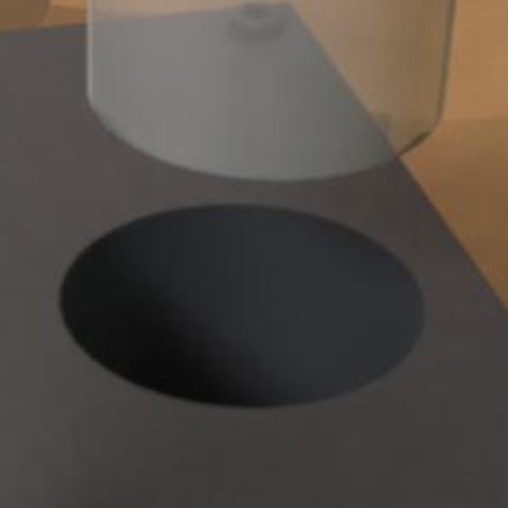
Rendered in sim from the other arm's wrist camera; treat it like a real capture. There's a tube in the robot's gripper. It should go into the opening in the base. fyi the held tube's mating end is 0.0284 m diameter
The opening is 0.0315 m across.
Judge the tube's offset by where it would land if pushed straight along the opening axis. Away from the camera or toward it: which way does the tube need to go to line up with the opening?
away
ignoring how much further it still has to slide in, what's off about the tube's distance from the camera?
it's too close
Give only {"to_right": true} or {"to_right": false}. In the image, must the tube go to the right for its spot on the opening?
{"to_right": false}
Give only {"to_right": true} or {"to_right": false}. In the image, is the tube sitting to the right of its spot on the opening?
{"to_right": true}
